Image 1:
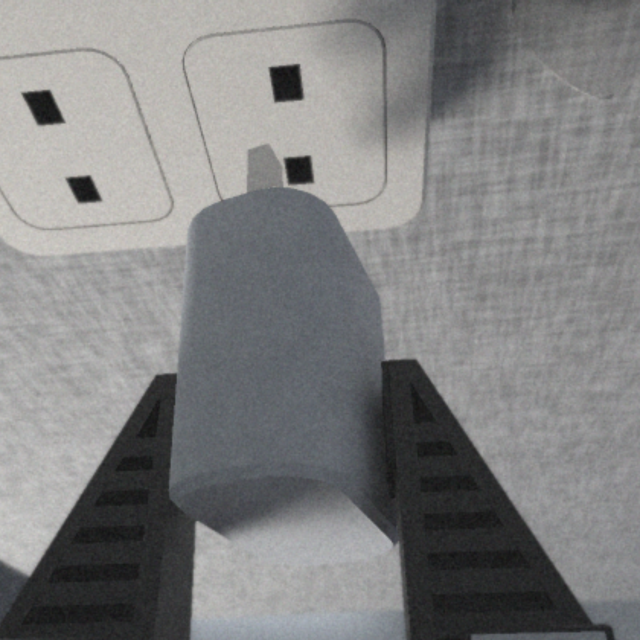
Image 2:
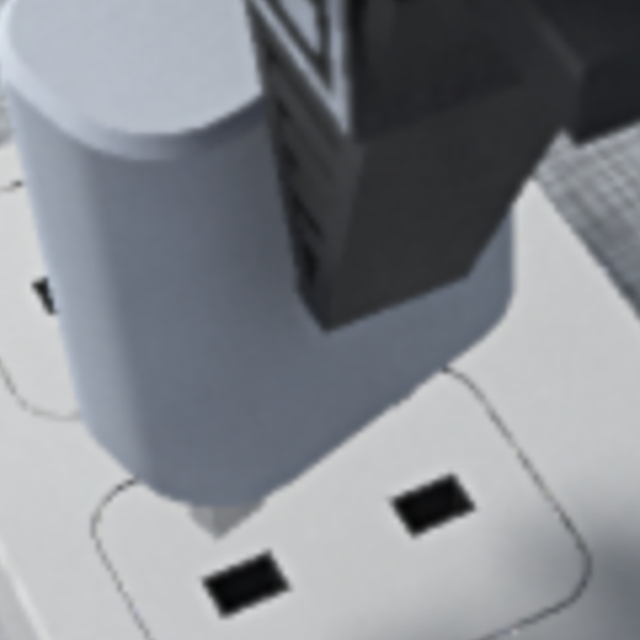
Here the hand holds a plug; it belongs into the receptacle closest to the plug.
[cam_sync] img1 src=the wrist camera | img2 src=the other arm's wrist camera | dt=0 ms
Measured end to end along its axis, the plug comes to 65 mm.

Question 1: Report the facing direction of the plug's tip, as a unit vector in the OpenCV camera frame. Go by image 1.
[-0.01, -0.87, 0.49]
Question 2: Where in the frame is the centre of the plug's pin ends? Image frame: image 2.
(311, 452)
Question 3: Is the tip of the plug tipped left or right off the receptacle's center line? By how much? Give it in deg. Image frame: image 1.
Left, 0.5°
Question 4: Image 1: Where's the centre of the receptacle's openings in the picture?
(293, 130)
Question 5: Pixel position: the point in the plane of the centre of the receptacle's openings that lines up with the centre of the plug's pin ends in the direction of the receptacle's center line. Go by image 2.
(320, 543)
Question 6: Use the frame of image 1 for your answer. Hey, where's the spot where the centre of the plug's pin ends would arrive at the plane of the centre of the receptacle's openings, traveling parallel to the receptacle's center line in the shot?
(289, 137)
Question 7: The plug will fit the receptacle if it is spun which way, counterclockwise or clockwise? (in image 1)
clockwise
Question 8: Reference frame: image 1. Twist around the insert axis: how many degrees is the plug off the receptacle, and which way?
15.8°, counterclockwise
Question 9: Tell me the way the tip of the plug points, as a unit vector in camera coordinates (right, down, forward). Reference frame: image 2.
[0.00, 0.57, 0.82]
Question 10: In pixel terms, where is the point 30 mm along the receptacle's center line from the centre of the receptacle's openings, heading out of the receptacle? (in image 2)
(326, 361)
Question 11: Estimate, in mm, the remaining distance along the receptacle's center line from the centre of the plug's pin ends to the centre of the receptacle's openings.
16 mm
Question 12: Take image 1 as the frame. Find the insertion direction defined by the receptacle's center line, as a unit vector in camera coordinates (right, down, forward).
[0.00, -0.86, 0.51]
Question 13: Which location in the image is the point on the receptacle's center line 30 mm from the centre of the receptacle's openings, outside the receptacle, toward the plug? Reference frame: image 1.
(294, 248)
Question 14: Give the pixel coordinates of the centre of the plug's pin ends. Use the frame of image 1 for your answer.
(289, 196)
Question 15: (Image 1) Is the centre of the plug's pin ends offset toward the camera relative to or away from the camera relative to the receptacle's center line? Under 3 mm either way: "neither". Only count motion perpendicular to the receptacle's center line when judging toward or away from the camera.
neither
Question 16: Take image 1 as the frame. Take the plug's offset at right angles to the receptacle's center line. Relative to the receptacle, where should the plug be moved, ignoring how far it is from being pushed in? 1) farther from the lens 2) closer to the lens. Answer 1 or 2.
2
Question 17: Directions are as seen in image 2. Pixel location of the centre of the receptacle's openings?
(340, 544)
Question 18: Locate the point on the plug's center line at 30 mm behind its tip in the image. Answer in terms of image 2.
(289, 252)
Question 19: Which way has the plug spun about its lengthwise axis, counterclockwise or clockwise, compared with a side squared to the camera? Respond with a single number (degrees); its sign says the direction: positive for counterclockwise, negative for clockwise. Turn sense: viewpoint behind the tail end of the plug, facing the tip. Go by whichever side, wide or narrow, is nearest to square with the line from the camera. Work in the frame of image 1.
21.9
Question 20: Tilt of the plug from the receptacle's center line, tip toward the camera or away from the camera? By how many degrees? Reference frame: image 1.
Toward, 0.8°
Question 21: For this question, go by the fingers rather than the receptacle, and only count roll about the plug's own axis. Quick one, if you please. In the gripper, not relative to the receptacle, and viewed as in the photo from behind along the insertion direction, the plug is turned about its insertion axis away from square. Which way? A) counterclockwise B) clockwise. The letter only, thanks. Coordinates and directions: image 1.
A
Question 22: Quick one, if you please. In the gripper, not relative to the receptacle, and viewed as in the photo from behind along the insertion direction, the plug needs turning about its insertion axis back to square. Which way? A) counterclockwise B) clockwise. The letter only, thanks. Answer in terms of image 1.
B
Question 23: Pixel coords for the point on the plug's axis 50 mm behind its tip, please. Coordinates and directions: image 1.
(292, 437)
